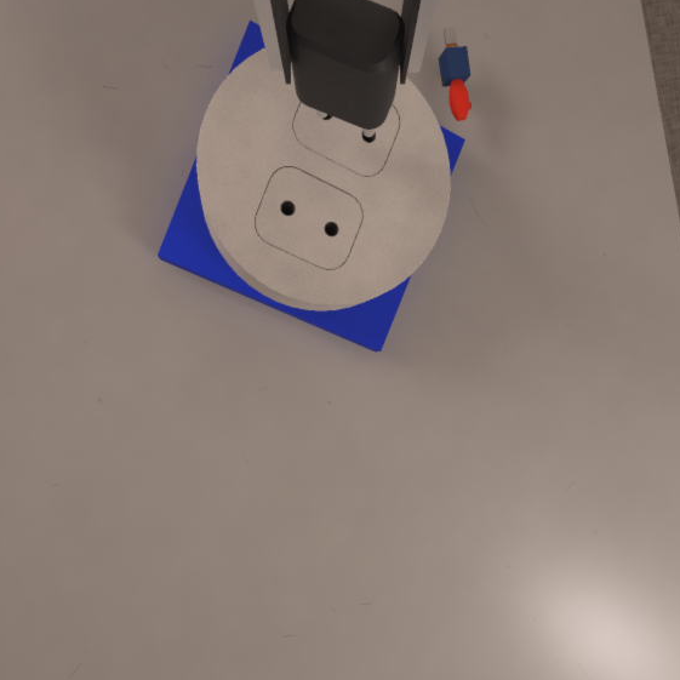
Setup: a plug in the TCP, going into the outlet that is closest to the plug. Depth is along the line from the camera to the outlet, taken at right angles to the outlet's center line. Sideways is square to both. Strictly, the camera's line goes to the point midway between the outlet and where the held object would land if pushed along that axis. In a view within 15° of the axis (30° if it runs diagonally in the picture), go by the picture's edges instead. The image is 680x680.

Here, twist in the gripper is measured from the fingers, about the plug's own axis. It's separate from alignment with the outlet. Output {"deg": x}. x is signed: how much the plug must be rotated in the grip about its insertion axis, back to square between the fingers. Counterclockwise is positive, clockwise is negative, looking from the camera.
{"deg": 22}
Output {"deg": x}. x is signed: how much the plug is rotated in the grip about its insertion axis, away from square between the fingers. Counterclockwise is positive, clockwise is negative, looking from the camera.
{"deg": -22}
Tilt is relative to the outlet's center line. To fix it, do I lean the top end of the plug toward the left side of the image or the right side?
Right side
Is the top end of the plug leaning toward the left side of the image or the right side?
Left side
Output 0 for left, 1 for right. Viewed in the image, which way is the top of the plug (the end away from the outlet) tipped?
0
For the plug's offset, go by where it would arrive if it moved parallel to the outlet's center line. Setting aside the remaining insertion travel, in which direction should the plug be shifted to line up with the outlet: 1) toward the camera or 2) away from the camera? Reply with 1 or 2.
2
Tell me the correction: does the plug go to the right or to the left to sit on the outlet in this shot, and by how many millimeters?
To the right, 1 millimeter
